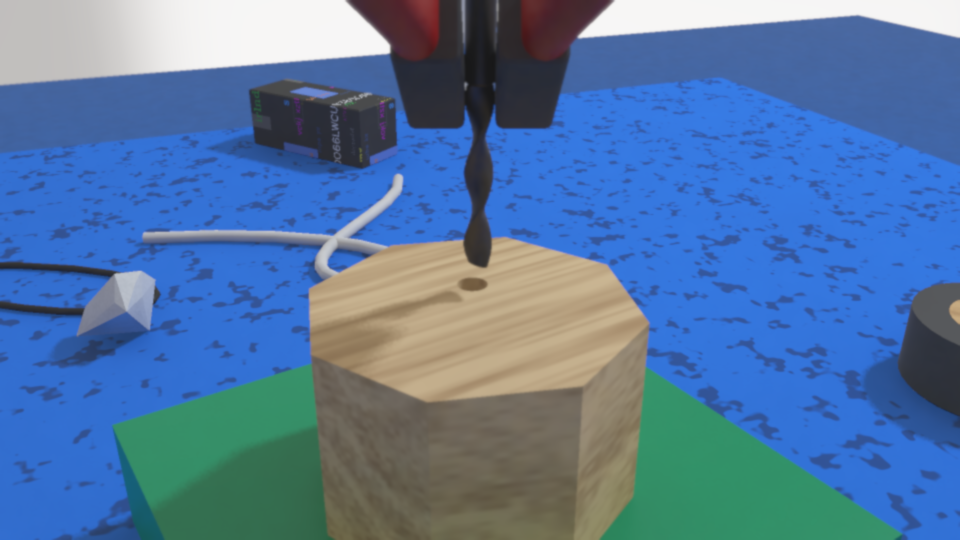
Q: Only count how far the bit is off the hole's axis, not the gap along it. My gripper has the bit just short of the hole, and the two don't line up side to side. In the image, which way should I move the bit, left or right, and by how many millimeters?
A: Left, 1 mm
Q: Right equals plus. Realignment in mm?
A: -1 mm
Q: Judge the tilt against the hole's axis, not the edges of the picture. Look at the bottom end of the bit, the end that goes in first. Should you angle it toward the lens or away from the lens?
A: away
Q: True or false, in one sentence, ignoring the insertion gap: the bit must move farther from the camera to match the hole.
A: True, it must move farther from the camera.
